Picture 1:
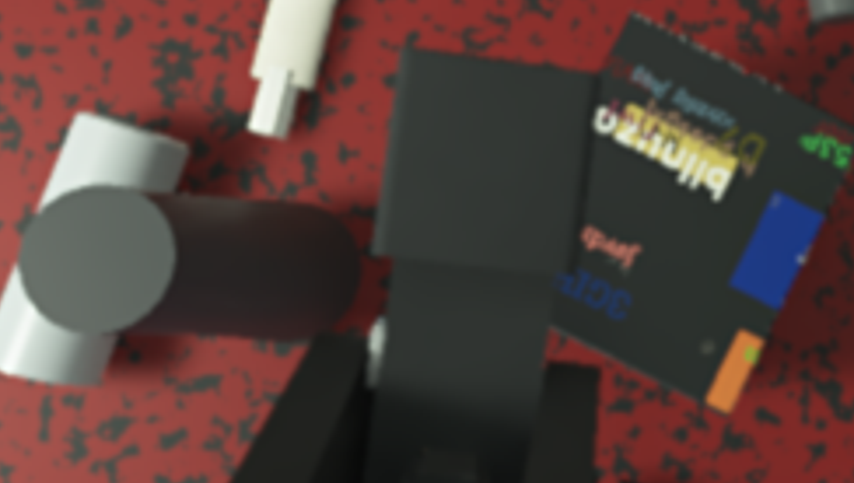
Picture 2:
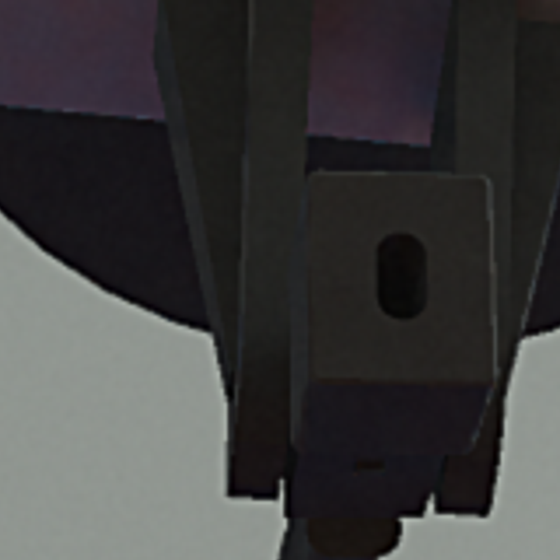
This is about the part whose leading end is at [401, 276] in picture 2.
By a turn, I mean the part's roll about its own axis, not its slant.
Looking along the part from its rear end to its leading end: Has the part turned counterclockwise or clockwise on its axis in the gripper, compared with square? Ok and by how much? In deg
5 deg clockwise
